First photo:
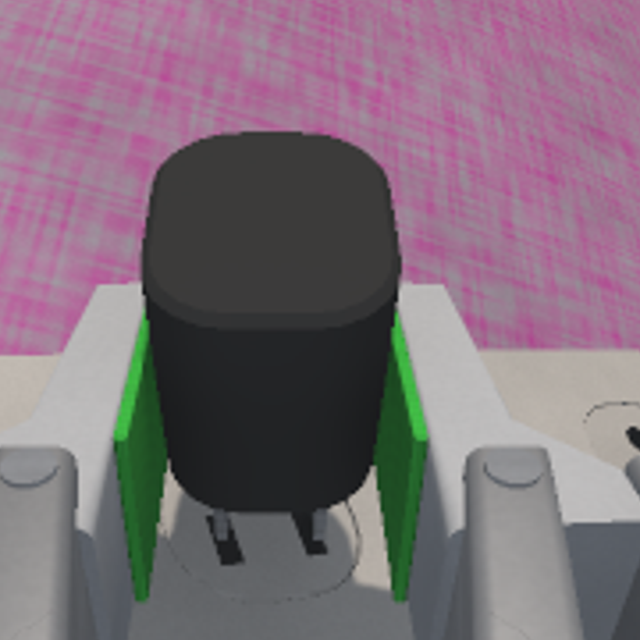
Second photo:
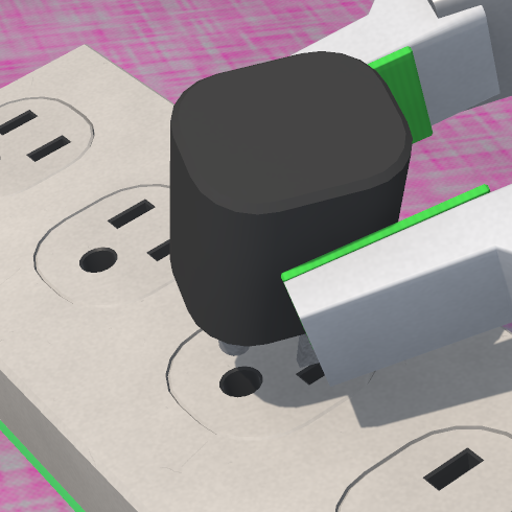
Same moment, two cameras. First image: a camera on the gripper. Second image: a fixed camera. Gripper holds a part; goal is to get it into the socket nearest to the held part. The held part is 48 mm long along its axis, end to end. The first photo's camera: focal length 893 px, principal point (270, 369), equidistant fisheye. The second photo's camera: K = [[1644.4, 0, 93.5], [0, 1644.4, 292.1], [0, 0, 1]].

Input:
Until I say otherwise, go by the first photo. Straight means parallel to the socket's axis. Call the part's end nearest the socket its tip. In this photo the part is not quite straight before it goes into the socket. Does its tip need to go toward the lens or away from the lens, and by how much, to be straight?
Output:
Toward the lens, 12°
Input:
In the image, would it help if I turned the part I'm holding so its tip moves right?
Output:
No
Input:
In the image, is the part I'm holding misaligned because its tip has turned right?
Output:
Yes
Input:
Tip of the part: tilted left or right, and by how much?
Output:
Right by 13°
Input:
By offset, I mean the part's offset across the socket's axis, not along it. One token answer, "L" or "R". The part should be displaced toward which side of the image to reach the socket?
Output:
L
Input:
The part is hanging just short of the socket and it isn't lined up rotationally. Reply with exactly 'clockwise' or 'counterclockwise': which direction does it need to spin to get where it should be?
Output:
counterclockwise
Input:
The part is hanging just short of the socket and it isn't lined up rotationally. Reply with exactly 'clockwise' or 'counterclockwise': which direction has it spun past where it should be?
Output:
clockwise
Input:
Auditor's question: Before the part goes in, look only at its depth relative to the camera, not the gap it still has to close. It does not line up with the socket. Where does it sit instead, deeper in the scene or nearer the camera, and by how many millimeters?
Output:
Nearer the camera, 0.6 mm
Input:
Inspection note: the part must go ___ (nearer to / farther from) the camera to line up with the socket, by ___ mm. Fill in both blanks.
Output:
Farther from, 0.6 mm
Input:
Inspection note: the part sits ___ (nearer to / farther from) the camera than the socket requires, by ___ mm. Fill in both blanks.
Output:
Nearer to, 0.6 mm
